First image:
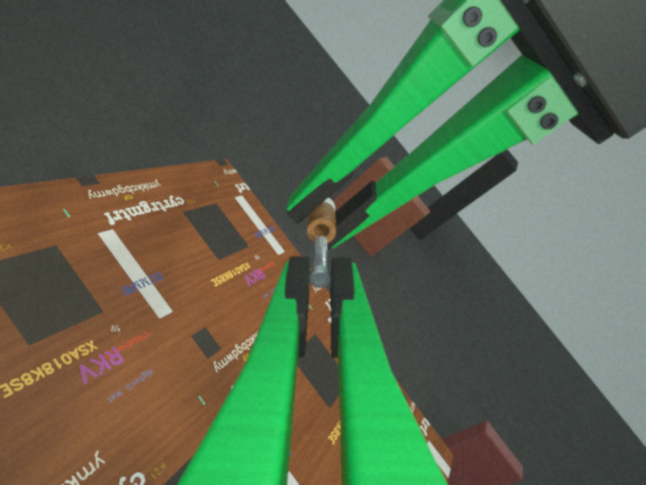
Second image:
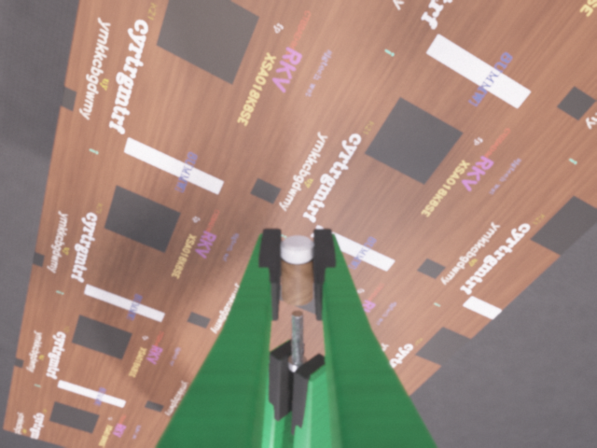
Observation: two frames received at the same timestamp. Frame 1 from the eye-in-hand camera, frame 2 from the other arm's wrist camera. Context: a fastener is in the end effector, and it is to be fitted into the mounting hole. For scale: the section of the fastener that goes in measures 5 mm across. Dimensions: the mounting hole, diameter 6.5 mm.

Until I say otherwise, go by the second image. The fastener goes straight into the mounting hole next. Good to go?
Yes. It's lined up and straight, so push it straight in.
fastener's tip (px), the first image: (321, 241)
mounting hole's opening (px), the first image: (321, 231)
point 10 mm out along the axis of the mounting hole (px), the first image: (321, 243)
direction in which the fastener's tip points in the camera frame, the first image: [0.01, -0.51, 0.86]
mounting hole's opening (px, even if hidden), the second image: (297, 296)
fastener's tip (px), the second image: (297, 313)
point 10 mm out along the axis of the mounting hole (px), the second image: (297, 317)
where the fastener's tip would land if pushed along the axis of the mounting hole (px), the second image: (297, 296)
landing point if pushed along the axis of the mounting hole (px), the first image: (321, 231)
